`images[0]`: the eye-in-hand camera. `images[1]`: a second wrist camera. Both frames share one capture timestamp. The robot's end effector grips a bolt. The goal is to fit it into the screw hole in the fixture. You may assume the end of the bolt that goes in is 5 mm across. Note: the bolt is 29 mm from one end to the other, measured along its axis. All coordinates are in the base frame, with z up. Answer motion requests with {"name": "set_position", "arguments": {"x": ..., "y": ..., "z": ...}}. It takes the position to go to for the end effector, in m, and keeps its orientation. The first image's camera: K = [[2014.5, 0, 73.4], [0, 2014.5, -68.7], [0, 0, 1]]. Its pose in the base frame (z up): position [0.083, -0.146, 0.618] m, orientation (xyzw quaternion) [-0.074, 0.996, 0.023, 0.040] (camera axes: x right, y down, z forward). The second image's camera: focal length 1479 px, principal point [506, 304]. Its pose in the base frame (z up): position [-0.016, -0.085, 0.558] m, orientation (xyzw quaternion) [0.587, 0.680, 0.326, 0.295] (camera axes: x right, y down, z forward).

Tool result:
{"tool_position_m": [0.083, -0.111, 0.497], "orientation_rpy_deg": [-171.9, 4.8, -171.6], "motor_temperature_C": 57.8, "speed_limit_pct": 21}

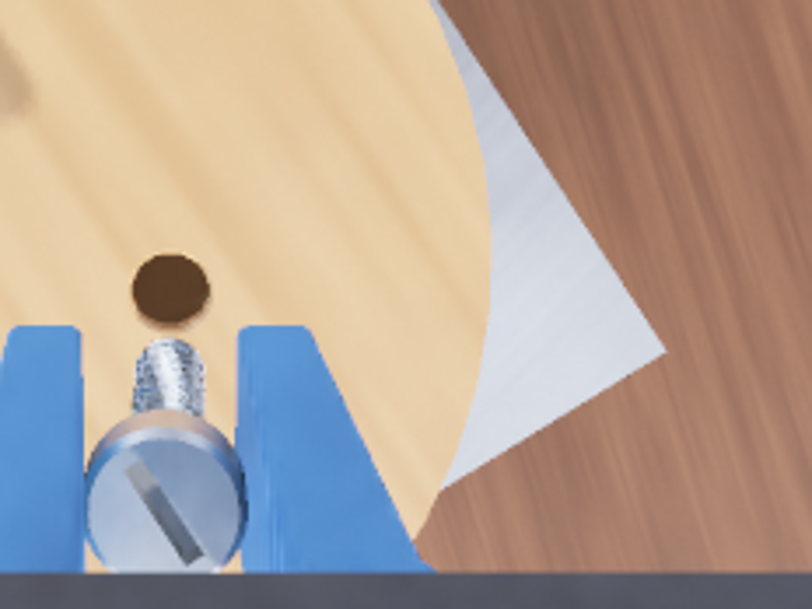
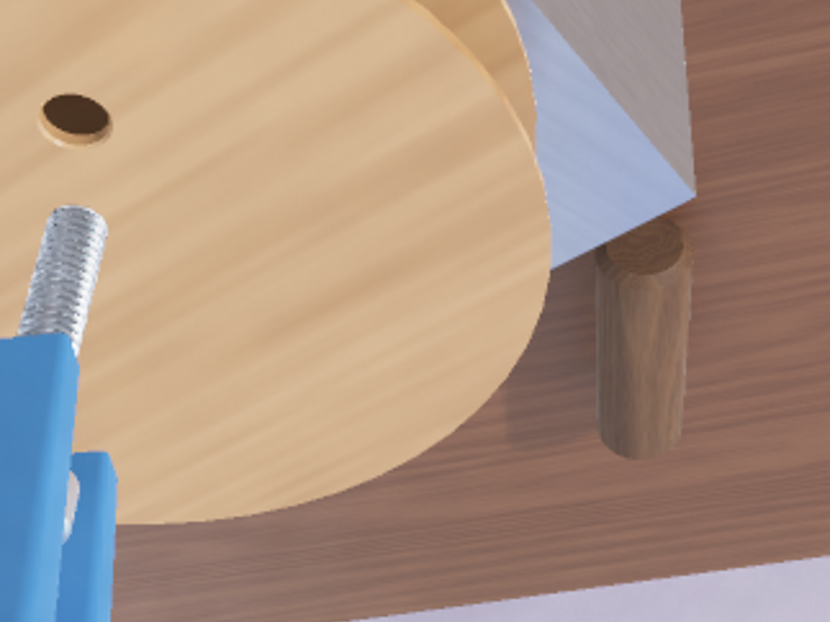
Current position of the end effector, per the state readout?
[0.083, -0.111, 0.497]
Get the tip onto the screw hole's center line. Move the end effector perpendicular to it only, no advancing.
{"name": "set_position", "arguments": {"x": 0.083, "y": -0.113, "z": 0.497}}
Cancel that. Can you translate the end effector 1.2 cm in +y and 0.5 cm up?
{"name": "set_position", "arguments": {"x": 0.083, "y": -0.099, "z": 0.502}}
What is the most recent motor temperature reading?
57.8 C
